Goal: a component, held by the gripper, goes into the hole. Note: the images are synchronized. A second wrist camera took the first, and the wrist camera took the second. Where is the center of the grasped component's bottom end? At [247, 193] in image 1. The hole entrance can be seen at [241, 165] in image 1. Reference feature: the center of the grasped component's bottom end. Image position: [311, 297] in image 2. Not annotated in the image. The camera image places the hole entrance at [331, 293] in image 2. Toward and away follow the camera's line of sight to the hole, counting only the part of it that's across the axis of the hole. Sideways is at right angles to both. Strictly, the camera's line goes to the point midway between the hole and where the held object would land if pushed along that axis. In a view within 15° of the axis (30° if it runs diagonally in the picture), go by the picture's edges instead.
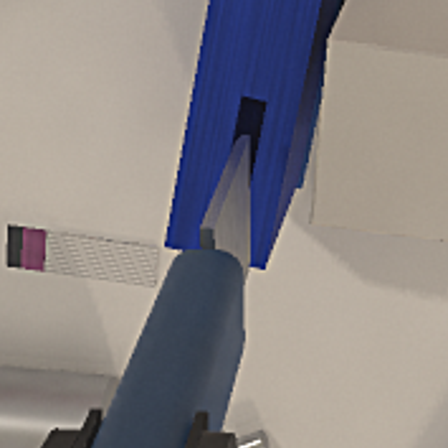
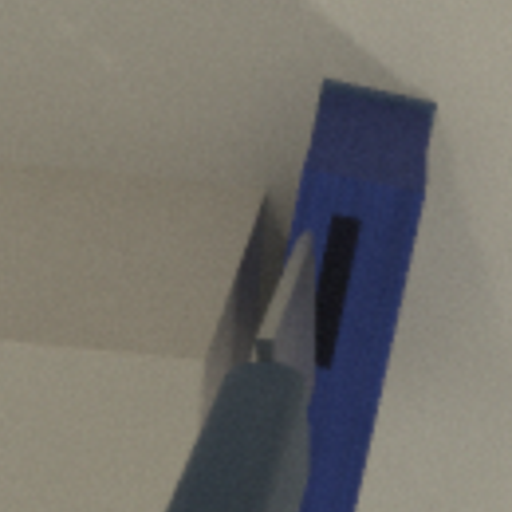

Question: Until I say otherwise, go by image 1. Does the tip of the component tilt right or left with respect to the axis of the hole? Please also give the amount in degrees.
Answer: left, 2 degrees
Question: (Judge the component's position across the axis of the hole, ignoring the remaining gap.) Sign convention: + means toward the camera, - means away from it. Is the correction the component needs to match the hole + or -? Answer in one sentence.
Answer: The correction is +.
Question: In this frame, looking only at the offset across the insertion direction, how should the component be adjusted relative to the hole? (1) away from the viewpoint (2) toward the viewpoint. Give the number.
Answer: 2
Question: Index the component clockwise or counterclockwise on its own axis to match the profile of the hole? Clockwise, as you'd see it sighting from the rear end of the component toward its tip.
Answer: clockwise
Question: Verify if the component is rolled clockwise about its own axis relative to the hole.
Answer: no
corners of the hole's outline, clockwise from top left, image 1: [241, 95], [267, 101], [240, 233], [215, 227]
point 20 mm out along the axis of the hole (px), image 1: [225, 196]
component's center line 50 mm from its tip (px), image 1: [213, 290]
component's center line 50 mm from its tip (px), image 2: [271, 411]
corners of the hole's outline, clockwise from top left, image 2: [331, 213], [361, 219], [330, 370], [301, 364]
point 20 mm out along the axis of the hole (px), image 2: [323, 333]
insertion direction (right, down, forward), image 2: [-0.02, -0.35, 0.93]
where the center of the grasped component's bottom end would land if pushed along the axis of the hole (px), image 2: [315, 279]
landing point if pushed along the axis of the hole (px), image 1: [254, 177]
